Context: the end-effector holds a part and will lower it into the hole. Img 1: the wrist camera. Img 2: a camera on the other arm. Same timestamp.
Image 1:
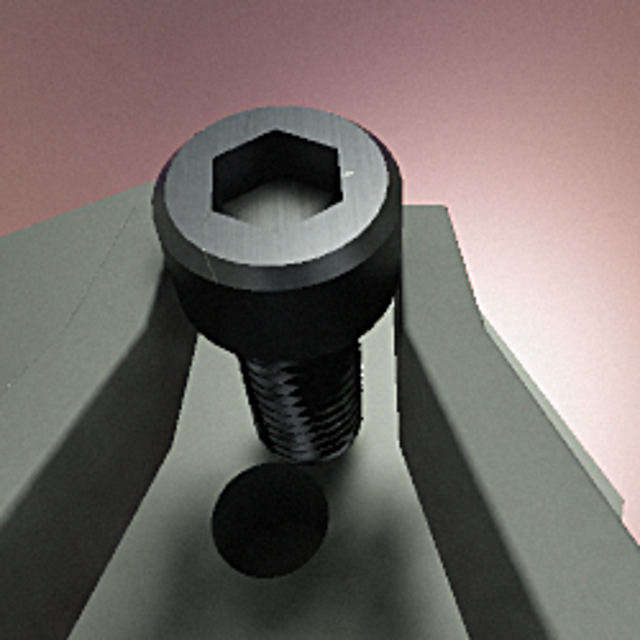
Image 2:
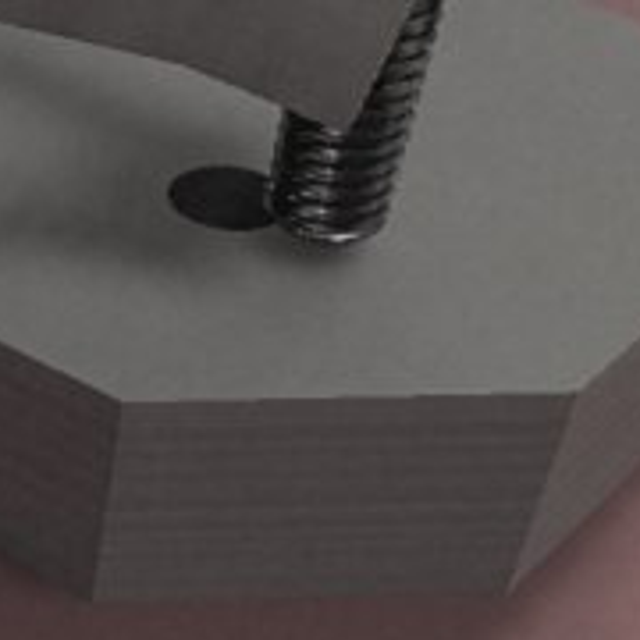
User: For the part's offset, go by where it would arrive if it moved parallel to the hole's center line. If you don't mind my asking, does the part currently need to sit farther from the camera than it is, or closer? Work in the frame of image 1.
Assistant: closer
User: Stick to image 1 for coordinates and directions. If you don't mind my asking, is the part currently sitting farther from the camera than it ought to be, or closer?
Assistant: farther
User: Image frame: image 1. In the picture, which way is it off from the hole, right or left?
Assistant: right
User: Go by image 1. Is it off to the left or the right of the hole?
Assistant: right
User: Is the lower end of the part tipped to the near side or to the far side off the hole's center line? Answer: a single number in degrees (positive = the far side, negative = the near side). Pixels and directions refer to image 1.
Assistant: 0
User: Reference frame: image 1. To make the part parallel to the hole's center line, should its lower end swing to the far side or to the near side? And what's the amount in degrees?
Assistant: 0°
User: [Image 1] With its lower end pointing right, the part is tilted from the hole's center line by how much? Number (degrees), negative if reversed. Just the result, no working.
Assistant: -1
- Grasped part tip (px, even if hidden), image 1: (309, 417)
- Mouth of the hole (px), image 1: (270, 517)
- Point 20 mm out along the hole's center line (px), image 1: (250, 457)
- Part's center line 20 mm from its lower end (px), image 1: (299, 342)
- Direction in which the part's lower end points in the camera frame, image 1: [0.01, 0.63, 0.78]
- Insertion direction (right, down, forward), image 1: [0.03, 0.62, 0.79]
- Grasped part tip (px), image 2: (324, 211)
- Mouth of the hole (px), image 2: (229, 197)
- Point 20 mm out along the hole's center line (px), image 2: (257, 50)
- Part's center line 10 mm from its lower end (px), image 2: (341, 138)
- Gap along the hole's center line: 4.0 mm
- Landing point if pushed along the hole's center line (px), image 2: (318, 240)
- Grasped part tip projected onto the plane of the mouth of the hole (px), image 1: (311, 429)
